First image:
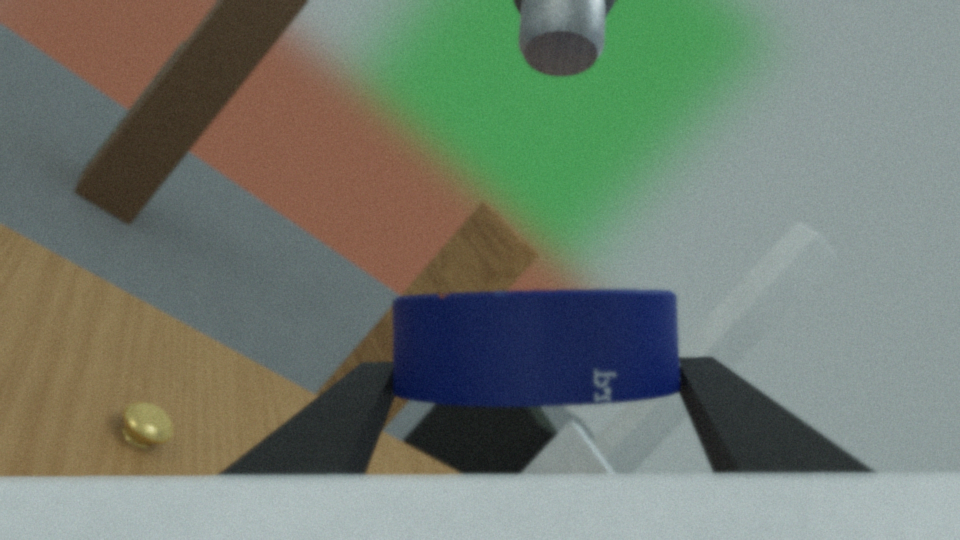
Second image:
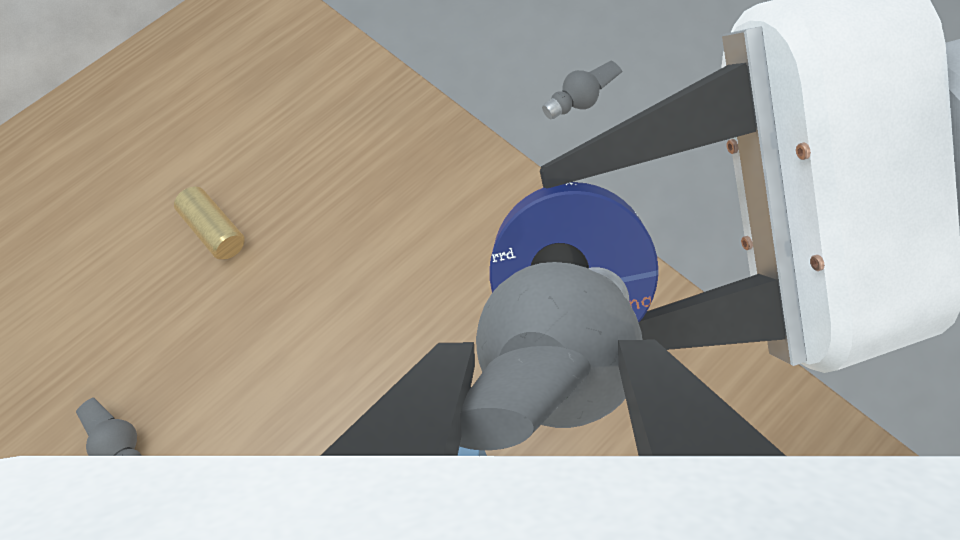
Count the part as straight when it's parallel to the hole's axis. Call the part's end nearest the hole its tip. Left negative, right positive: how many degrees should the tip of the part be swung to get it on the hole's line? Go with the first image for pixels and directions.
4°
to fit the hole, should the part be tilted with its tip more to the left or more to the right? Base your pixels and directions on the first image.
right
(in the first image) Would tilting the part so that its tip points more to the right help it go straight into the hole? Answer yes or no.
yes
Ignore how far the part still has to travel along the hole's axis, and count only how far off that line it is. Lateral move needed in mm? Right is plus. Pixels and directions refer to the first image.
-4 mm
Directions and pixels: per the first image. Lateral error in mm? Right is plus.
4 mm
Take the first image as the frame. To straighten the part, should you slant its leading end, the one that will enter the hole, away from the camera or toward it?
away
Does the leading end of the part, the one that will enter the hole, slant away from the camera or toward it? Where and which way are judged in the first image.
toward
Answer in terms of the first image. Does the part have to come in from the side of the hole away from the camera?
No
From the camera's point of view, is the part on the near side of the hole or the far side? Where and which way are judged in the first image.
The near side.
